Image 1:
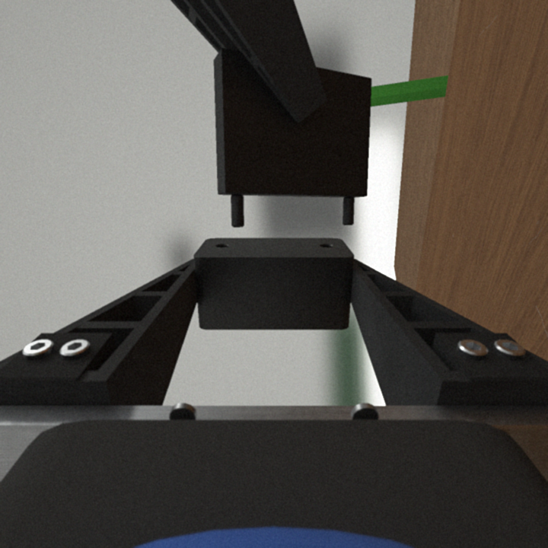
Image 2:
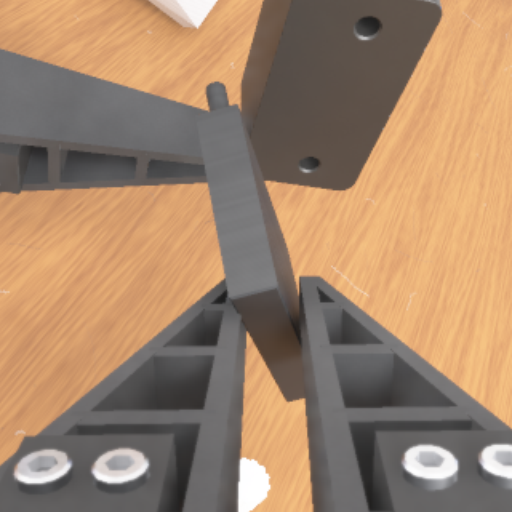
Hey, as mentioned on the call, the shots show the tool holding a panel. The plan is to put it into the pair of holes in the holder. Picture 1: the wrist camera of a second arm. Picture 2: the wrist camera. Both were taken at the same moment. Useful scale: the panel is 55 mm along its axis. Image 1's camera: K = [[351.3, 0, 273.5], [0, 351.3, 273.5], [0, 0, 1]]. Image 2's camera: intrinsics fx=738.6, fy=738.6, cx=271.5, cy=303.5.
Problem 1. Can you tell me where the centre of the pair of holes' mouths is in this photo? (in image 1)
(274, 245)

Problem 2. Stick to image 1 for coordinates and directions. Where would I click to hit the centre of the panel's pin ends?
(297, 226)

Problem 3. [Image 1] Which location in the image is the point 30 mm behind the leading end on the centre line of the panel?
(297, 143)

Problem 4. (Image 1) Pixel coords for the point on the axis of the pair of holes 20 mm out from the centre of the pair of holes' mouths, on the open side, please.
(274, 200)

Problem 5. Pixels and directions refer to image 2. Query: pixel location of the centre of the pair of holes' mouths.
(335, 103)

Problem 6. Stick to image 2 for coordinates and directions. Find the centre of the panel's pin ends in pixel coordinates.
(239, 153)

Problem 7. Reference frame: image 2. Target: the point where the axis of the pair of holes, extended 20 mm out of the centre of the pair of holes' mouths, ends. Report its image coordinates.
(340, 164)

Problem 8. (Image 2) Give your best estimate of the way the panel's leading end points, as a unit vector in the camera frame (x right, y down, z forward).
[-0.19, -0.87, 0.47]

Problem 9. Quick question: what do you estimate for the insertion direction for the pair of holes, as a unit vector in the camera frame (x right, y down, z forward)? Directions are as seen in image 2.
[-0.02, -0.86, 0.50]

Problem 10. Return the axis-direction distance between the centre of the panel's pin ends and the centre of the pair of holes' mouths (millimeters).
14 mm

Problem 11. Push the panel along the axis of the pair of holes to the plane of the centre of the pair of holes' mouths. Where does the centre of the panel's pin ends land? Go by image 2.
(240, 113)

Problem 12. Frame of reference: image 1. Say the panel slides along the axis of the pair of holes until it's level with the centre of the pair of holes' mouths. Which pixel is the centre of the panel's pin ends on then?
(296, 260)

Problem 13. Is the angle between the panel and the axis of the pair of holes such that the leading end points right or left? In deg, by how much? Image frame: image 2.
left, 10 degrees

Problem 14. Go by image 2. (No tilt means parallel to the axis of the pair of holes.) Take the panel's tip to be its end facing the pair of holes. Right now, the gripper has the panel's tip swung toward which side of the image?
Left

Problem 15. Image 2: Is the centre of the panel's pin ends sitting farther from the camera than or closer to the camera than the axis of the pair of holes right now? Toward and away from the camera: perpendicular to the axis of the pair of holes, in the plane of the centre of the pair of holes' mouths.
farther

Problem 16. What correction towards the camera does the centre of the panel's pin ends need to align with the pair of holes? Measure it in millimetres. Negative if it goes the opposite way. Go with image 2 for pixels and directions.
2

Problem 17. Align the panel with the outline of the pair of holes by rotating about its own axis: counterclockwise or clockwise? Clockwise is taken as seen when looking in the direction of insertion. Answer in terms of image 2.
clockwise

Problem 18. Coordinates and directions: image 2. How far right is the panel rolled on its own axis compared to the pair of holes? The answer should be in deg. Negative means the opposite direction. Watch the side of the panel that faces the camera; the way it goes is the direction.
-25

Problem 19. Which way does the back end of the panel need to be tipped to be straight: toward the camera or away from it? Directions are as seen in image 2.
The back end needs to be tipped toward the camera.

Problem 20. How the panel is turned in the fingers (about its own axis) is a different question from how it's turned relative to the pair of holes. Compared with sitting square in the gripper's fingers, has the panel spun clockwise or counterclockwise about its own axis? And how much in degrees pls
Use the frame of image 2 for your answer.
counterclockwise, 11 degrees
